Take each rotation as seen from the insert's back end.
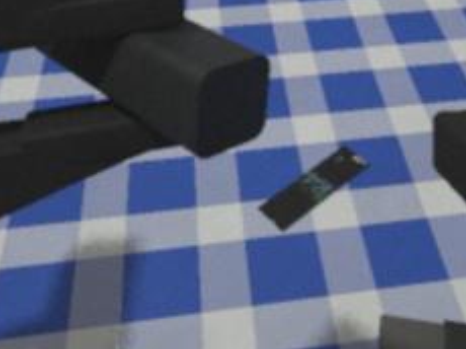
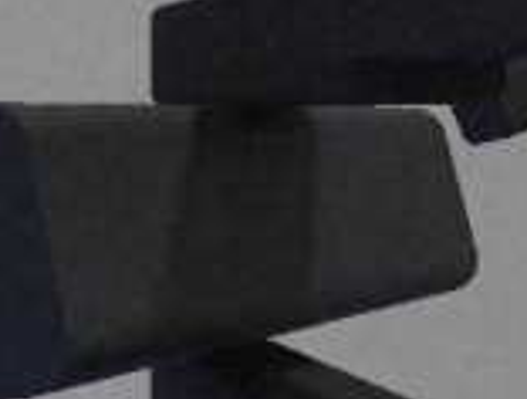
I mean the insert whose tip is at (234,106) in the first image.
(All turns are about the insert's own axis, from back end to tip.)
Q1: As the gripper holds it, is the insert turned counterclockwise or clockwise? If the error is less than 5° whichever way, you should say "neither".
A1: counterclockwise
